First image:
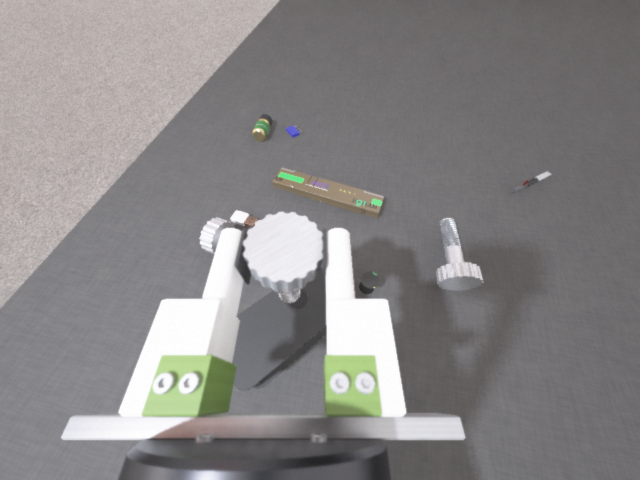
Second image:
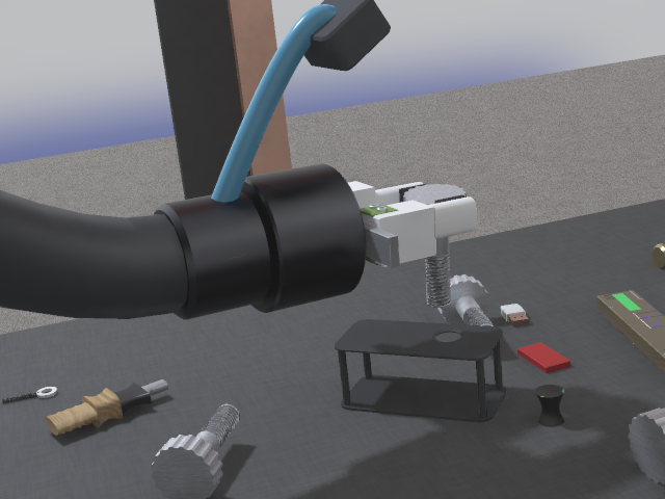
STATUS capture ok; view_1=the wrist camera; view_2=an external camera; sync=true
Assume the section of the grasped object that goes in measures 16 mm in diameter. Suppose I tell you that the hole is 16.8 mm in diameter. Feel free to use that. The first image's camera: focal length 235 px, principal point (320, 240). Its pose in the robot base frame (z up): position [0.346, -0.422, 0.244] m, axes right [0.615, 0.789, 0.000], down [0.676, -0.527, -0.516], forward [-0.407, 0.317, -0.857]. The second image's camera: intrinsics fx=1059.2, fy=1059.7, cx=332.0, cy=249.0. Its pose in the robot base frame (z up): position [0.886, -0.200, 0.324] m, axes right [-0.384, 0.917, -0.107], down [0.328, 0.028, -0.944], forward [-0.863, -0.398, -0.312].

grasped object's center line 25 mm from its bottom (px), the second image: (437, 267)
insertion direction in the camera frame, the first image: [0.00, 0.52, 0.86]
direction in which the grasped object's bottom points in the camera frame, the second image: [0.07, 0.92, 0.38]
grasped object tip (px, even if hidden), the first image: (289, 292)

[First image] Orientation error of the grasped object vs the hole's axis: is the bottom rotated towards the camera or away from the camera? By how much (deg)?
2 deg away

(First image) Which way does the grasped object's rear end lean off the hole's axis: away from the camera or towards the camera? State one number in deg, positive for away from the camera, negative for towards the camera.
-2
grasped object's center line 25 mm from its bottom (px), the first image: (288, 280)
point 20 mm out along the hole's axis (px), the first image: (295, 290)
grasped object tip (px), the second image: (438, 302)

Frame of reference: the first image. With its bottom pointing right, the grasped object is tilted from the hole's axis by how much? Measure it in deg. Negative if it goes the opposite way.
-4

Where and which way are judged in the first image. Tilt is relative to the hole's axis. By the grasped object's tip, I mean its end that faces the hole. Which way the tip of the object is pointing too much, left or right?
It points too much to the left.
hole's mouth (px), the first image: (297, 298)
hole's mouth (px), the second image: (448, 335)
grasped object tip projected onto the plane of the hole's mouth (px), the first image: (292, 301)
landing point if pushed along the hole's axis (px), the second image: (441, 334)
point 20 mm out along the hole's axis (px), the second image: (445, 306)
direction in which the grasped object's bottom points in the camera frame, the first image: [-0.08, 0.51, 0.86]

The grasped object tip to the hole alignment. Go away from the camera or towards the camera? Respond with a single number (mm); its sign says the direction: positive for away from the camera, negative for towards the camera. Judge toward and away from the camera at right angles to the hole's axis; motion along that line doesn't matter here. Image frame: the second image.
-2.0

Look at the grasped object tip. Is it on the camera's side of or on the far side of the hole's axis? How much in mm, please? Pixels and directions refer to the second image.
2.0 mm to the far side
